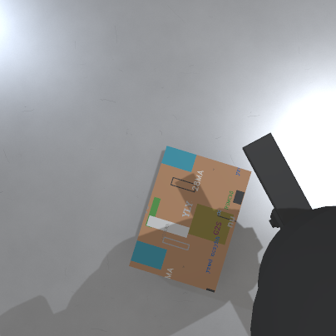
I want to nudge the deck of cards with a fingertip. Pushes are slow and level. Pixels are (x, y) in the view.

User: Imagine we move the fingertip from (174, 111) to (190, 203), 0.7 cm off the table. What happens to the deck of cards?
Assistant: It slides along with almost no turn.
